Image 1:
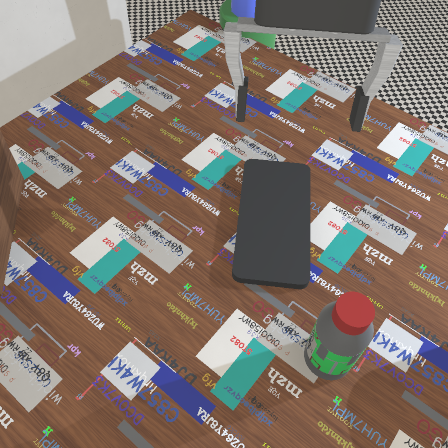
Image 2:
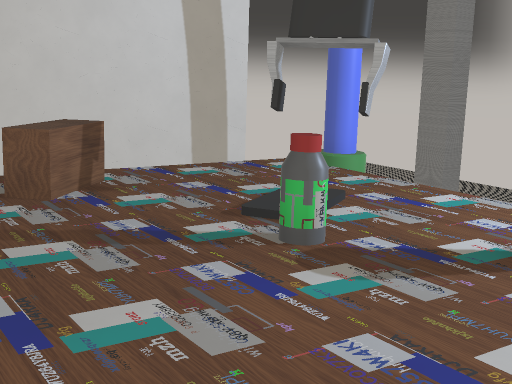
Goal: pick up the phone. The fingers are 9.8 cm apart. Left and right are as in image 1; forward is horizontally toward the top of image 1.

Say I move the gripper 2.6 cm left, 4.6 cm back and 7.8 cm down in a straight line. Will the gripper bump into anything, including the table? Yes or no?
No
